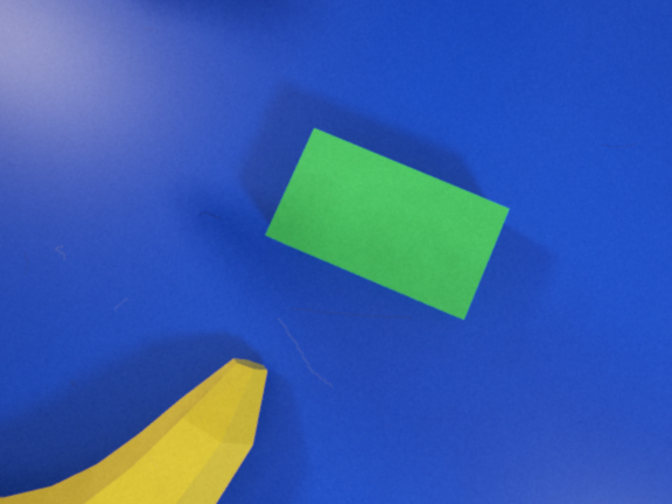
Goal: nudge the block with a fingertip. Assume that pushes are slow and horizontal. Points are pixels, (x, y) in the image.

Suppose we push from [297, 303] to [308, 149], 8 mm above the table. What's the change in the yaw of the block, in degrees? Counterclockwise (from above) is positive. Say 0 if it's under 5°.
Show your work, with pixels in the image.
In the image, it goes mostly up.
The center of mass is at [389, 227].
The push's line passes left of the center of mass.
Pushing up, left of the center of mass, turns it clockwise.
Answer: -44
